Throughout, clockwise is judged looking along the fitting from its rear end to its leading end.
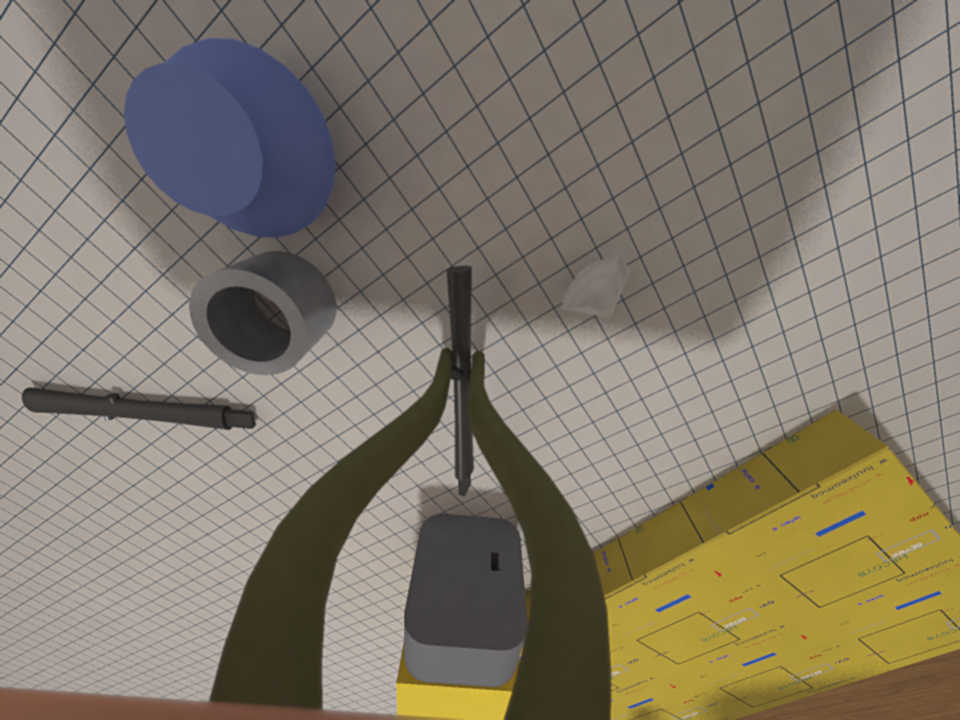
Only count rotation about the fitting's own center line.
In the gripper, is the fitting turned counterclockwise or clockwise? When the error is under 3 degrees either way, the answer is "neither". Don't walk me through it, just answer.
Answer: Clockwise
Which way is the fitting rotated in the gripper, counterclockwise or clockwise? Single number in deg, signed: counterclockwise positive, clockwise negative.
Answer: -18
